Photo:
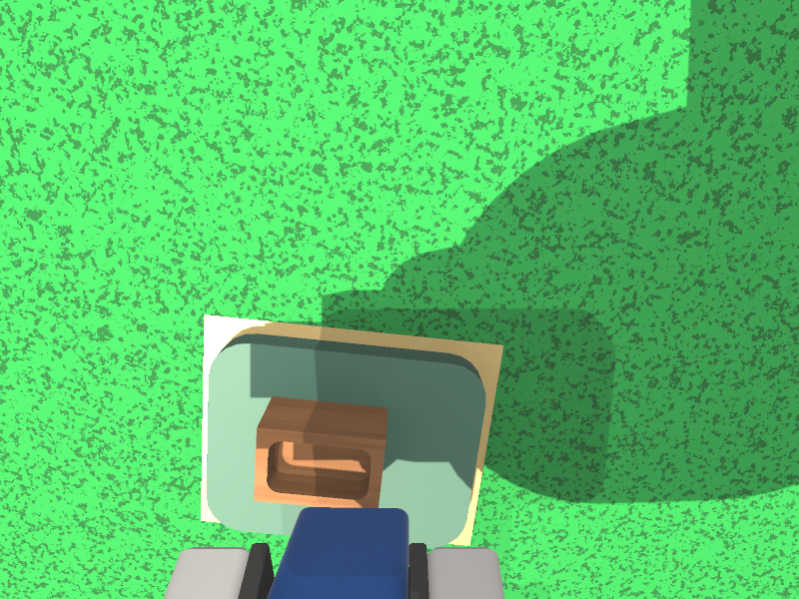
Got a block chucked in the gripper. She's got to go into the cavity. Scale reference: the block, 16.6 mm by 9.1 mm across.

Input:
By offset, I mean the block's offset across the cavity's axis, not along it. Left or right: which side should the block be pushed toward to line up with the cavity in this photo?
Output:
left

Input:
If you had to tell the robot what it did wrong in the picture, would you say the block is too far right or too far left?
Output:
I'd say it's too far right.

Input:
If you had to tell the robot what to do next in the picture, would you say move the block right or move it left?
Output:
I'd say move it left.

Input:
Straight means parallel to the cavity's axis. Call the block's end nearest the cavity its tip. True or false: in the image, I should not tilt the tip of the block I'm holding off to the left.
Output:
False

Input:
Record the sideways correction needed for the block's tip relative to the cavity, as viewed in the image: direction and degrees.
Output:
Left, 3°

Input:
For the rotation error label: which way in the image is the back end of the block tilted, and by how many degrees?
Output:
Left, 3°

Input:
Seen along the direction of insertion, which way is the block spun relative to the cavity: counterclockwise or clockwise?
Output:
It's spun counterclockwise.

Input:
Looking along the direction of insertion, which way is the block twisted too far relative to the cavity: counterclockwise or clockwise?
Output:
counterclockwise

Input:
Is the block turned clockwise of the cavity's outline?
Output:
No.

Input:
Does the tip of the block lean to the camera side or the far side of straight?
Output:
It leans to the far side, by 8°.

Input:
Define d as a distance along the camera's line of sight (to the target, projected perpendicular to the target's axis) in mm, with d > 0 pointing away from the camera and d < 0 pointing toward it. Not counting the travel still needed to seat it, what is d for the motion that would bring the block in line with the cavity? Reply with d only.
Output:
-1.6

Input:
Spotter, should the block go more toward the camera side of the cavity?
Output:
Yes
